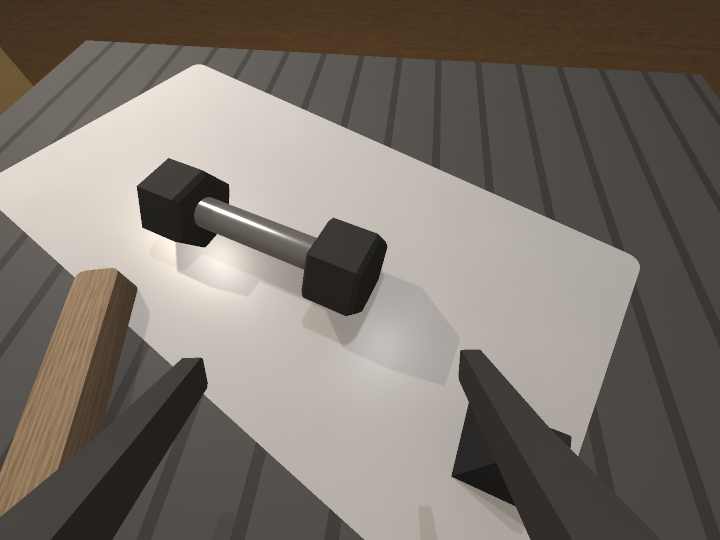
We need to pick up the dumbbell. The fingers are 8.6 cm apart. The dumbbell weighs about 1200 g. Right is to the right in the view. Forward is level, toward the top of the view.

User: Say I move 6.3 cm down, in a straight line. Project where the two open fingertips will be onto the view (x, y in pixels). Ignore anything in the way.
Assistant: (256, 405) and (429, 400)

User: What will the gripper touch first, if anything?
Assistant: Nothing

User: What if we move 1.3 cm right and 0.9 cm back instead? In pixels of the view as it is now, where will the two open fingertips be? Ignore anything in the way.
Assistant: (237, 398) and (502, 390)

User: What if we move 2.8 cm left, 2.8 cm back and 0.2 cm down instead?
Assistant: (93, 469) and (380, 460)

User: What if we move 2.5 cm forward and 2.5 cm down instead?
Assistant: (242, 328) and (436, 323)

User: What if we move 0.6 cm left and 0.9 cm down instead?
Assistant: (199, 377) and (437, 370)
